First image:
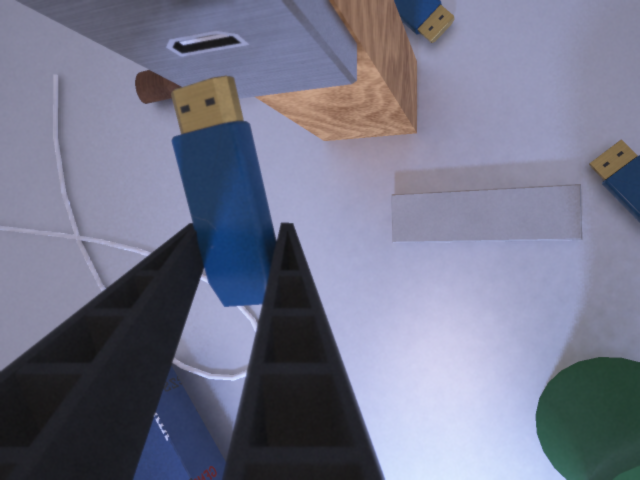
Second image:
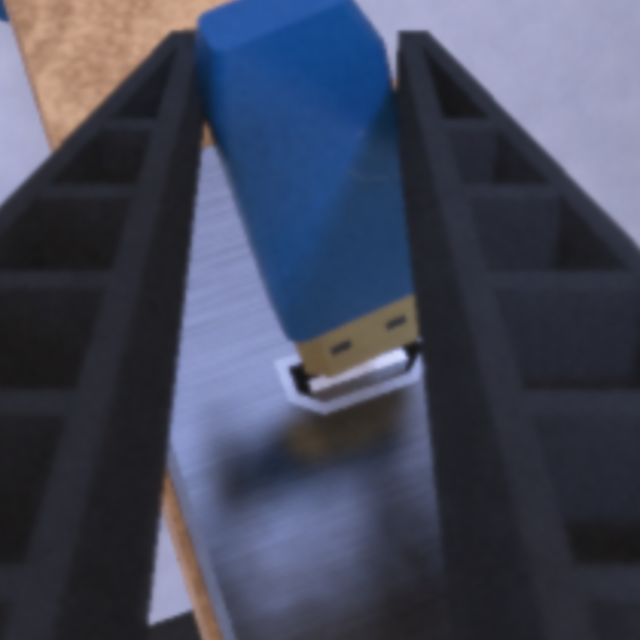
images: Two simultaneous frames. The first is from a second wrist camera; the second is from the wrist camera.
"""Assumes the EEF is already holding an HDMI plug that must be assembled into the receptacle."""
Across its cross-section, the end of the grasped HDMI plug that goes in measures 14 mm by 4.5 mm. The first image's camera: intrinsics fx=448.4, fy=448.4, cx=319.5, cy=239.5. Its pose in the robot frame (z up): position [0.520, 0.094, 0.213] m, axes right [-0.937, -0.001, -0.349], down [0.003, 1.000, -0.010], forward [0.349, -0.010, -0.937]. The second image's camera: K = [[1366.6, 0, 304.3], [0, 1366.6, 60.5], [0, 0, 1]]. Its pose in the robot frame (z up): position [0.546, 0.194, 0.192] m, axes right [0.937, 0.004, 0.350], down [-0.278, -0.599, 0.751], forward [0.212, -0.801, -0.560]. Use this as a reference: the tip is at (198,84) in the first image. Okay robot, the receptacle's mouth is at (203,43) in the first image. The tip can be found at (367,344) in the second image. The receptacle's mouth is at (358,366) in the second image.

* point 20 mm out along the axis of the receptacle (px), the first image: (203,140)
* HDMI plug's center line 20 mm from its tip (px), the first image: (222,181)
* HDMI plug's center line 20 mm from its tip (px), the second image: (331,219)
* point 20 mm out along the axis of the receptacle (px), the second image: (365,281)
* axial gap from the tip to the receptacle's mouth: 9 mm
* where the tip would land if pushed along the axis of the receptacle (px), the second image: (363,379)
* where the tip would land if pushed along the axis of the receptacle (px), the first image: (199,39)
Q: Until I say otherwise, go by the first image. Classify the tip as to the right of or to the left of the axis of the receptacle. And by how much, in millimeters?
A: 1 mm left
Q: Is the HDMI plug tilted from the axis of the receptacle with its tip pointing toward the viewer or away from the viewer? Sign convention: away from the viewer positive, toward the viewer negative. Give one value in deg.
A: -8
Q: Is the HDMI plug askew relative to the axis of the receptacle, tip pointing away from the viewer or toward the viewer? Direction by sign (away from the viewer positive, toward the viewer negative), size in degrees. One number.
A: -8
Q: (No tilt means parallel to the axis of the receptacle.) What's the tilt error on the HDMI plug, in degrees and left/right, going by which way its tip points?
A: 14° left
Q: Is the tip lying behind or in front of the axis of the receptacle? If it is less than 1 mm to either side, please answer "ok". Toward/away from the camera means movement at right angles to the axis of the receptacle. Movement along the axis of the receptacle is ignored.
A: in front
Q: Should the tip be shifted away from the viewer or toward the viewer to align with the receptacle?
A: away
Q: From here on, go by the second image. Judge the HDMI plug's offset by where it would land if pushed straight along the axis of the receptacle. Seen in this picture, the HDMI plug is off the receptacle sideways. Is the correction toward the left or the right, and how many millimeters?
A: Toward the left, 1 mm
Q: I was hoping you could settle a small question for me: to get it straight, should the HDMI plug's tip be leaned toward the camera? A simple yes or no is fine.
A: No
